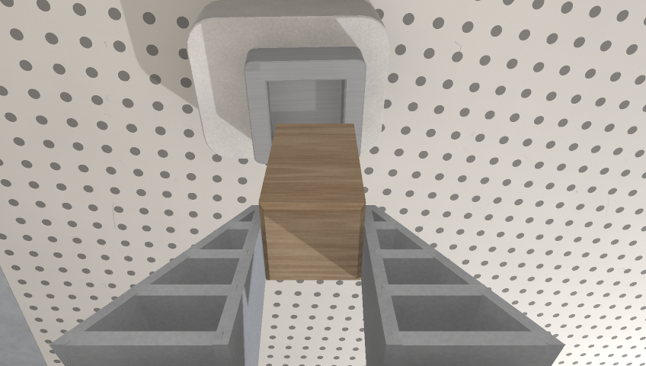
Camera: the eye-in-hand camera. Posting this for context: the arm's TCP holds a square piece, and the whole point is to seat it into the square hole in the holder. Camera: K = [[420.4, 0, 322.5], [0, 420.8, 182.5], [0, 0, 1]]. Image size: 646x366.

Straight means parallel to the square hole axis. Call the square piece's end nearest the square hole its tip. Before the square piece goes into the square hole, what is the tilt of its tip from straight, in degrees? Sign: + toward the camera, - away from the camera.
-6°
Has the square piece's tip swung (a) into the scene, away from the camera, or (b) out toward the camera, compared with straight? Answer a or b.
a
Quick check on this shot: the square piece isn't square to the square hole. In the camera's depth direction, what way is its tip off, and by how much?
Away from the camera, 6°
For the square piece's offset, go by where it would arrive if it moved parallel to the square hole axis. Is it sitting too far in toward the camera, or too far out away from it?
Too far out away from it
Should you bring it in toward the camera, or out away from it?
In toward the camera
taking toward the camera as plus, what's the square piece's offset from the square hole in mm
-2 mm
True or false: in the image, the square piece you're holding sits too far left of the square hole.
False
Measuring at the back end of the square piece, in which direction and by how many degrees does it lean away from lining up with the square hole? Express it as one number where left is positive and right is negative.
+3°
